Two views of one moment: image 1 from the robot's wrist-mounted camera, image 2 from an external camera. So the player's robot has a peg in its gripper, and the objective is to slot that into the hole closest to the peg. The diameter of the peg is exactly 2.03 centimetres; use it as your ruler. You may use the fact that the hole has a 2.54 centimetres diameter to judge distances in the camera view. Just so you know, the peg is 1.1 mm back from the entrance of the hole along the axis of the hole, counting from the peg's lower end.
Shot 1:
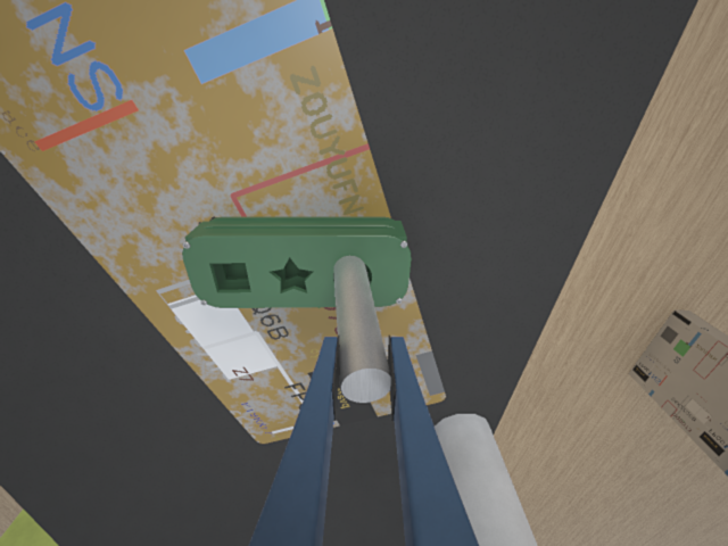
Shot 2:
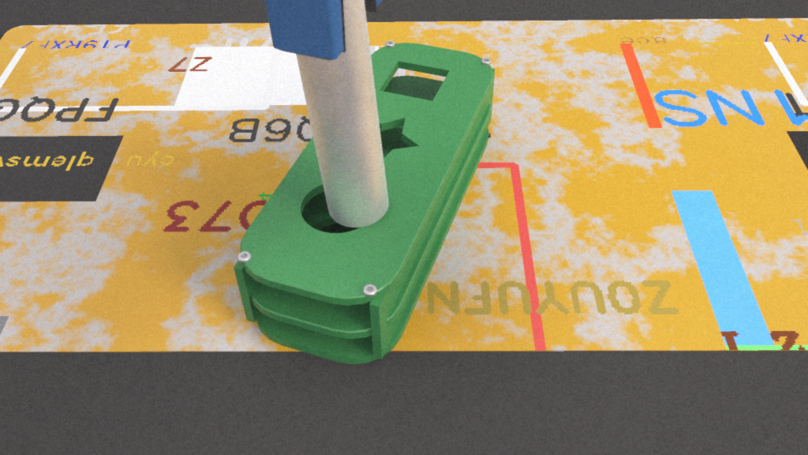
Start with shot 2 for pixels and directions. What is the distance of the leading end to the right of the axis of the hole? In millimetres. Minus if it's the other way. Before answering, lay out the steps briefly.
Leading end at [358, 204], hole at [338, 206]
Gap along the axis ≈ 1.1 mm
Pushed straight in, it lands at [358, 206]
Its miss has a component of 19.8 px to the right
Scale that way ≈ 3.0 px/mm
Offset = 19.8 / 3.0 = 6.6 mm
Final answer: 6.6

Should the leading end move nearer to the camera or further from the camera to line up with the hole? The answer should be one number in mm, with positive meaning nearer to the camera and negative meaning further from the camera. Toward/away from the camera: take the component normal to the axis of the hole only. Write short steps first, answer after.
Shot 2: leading end at [358, 204], hole at [338, 206]
Shot 1: leading end at [349, 269], hole at [352, 277]
Let g be the gap along the axis, d the offset away from shot 2's camera, and s the offset to the right in shot 2
s ≈ 6.6 mm
In shot 2 it looks -0.1 mm out along the axis: 0.73 g + 0.68 d - 0.01 s = -0.1
In shot 1 it looks -1.9 mm across the axis (right is positive): -0.89 d - 0.45 s = -1.9
Solving: g = 1.1 mm, d = -1.2 mm
Final answer: -1.2

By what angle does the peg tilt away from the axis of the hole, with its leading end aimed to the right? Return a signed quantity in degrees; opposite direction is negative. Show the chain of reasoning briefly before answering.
Leading end at [358, 204]
50 mm back along its center line: [338, 85]
If it were straight, that would be at [348, 77]
The difference has a component of 10.6 px to the left
At about 3.5 px/mm, that's 10.6 / 3.5 = 3.0 mm
Its rear end leans asin(3.0 / 50) = 3° that way, so its leading end points to the right
Final answer: 3

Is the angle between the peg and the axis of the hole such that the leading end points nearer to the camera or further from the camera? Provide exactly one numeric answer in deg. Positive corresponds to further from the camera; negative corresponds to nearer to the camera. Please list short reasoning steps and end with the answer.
Leading end at [358, 204]
50 mm back along its center line: [338, 85]
If it were straight, that would be at [348, 77]
The difference has a component of 6.5 px nearer to the camera
At about 1.99 px/mm, that's 6.5 / 1.99 = 3.3 mm
Its rear end leans asin(3.3 / 50) = 4° that way, so its leading end points further from the camera
Final answer: 4
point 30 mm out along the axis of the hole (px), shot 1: [352, 304]
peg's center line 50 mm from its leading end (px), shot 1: [357, 321]
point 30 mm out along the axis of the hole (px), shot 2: [331, 134]
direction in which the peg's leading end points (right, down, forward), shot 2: [0.07, 0.66, 0.75]
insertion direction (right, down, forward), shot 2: [0.02, 0.71, 0.70]
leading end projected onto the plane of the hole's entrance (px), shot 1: [349, 268]
